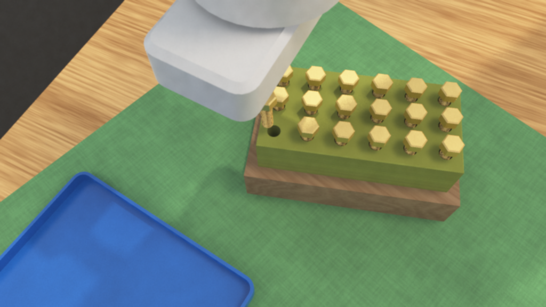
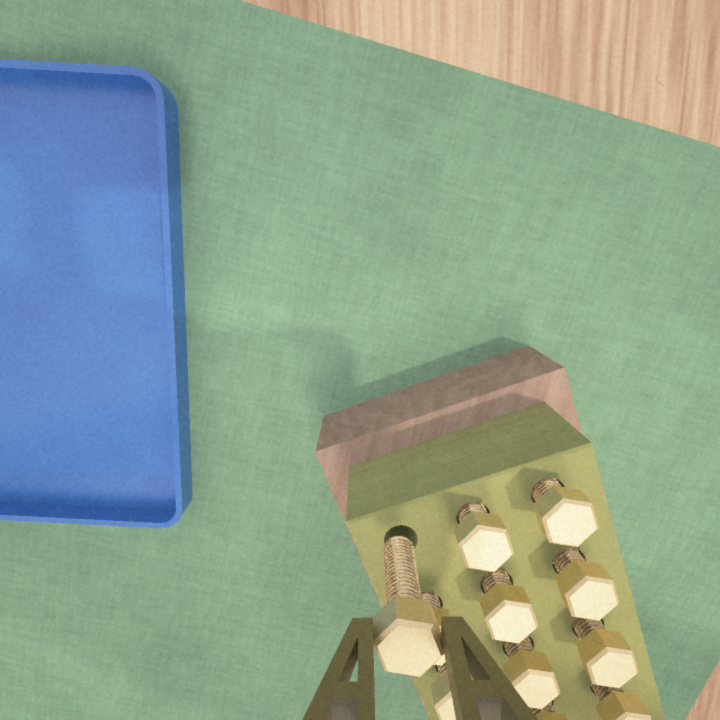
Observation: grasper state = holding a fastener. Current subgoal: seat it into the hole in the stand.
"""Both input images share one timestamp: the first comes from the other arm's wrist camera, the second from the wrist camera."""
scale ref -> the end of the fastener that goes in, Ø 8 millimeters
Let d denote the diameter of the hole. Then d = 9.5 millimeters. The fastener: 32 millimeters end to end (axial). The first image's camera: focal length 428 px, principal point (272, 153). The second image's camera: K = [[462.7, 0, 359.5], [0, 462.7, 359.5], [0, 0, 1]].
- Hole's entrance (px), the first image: (273, 131)
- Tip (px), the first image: (267, 123)
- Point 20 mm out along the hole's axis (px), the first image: (273, 115)
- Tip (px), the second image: (398, 548)
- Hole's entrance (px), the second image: (400, 540)
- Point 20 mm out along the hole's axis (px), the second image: (407, 591)
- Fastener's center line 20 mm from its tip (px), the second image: (404, 605)
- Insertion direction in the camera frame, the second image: [0.01, -0.24, 0.97]
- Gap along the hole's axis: 9.1 mm
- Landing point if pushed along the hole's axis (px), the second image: (396, 527)
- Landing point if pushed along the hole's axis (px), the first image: (267, 130)

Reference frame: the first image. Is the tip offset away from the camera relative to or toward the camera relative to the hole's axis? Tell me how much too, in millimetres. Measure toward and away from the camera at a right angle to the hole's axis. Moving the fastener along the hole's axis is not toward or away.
0.9 mm away

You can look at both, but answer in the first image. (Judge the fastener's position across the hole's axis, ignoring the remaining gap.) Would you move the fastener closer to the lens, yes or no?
Yes

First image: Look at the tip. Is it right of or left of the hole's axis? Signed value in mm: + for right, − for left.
-4.1

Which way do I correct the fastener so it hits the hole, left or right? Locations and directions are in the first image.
right

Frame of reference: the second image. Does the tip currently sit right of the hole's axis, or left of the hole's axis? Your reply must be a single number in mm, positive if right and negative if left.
-0.9

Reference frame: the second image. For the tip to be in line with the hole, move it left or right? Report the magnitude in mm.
0.9 mm right
